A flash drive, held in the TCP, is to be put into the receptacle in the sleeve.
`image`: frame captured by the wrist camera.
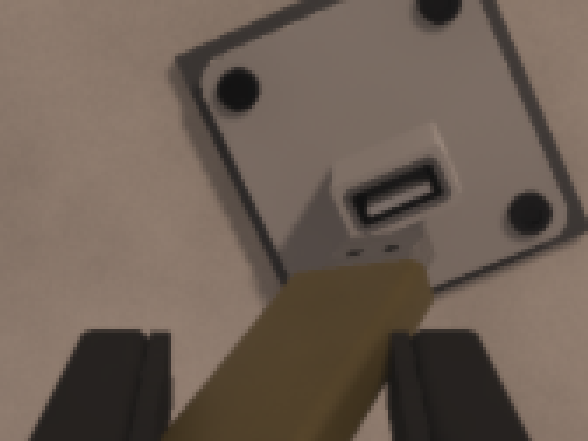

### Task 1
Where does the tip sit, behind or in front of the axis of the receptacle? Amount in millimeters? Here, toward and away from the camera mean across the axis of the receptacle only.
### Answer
4 mm behind

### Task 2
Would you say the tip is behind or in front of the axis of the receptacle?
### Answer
Behind

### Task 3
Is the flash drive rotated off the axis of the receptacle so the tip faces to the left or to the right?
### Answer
Right

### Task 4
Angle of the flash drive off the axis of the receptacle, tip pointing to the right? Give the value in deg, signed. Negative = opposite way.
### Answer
20

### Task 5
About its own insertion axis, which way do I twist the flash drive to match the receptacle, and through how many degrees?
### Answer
Counterclockwise, through 8 degrees.

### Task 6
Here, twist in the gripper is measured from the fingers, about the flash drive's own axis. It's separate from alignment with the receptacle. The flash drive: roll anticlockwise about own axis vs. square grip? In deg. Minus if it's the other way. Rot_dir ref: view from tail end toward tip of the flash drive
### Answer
18

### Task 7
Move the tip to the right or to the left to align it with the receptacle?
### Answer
Right

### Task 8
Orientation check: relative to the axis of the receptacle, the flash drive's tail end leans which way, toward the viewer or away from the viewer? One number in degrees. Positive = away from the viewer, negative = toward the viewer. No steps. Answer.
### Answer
8

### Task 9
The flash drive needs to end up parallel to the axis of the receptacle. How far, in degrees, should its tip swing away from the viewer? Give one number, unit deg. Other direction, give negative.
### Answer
8
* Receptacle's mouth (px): (397, 195)
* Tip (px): (390, 247)
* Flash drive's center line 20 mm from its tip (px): (340, 318)
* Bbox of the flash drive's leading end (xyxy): [345, 226, 437, 266]
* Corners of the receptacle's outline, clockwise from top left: (349, 196), (431, 162), (445, 194), (363, 227)
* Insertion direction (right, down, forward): [0.06, -0.22, 0.97]
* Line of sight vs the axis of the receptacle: 15°
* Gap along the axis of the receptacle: 13 mm
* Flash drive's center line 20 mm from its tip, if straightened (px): (394, 297)
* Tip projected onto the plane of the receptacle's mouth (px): (388, 219)
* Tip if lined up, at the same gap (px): (399, 221)
